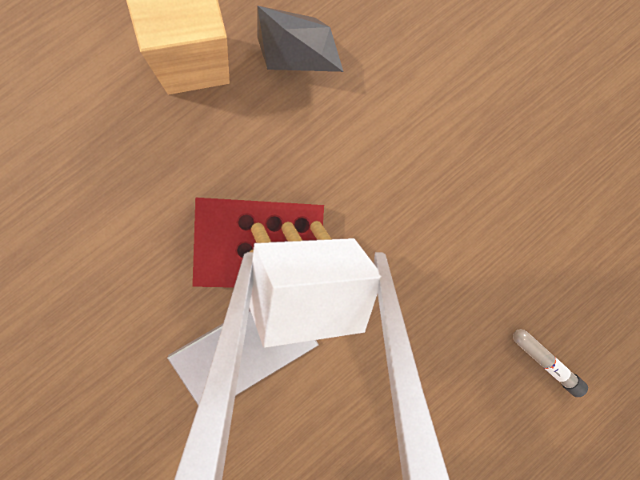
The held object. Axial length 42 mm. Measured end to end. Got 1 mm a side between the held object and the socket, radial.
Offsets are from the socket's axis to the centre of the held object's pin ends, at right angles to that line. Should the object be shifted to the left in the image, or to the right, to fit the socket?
It should be shifted to the left.
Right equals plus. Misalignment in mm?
3 mm
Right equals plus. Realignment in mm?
-3 mm
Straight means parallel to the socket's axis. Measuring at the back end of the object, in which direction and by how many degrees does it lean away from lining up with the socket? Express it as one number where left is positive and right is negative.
-11°
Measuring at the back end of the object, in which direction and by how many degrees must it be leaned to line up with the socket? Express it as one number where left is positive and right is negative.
+11°
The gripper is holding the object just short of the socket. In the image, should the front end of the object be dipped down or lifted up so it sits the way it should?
down
